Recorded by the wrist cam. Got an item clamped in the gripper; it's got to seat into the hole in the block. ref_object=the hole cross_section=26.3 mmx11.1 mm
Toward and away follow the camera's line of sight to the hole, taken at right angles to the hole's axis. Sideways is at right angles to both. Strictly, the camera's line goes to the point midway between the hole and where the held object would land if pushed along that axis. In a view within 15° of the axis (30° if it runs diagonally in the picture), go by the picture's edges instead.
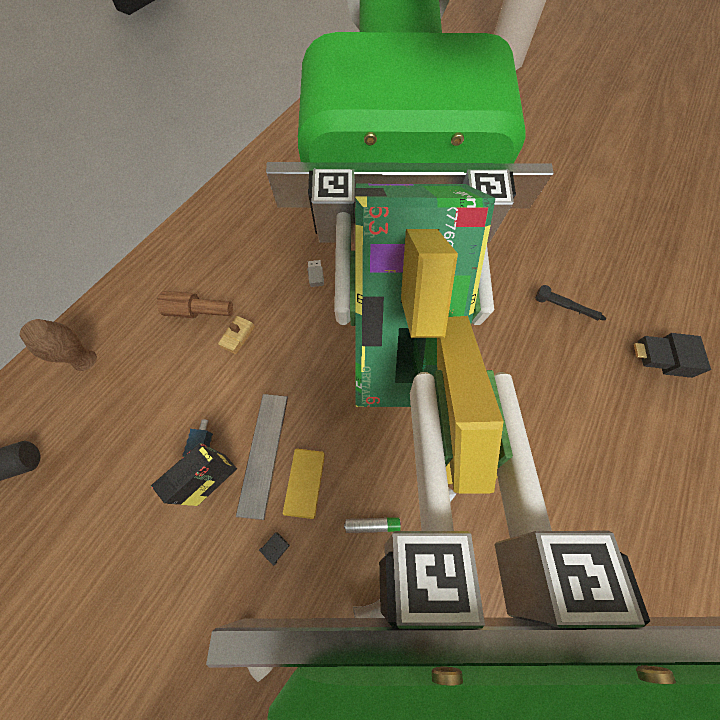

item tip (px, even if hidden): (451, 346)
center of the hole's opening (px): (410, 356)
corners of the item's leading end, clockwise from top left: (440, 319), (463, 317), (461, 371), (440, 372)
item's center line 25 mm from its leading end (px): (460, 389)
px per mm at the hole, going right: 2.5
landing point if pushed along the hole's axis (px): (445, 333)
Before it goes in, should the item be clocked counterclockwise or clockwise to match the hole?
clockwise
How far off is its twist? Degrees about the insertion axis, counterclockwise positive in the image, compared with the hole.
+7.6
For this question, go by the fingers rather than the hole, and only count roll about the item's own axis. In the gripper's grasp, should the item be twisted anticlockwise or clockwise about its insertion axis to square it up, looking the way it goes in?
Clockwise
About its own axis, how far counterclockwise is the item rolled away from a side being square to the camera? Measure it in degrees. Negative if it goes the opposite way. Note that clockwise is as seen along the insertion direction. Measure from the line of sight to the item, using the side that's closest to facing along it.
-11.0
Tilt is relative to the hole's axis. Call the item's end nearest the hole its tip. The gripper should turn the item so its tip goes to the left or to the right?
So the tip goes to the left.
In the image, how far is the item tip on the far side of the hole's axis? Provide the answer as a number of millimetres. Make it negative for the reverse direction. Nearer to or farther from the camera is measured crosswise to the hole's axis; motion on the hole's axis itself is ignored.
-5
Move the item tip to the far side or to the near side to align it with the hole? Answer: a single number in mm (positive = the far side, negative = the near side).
+5
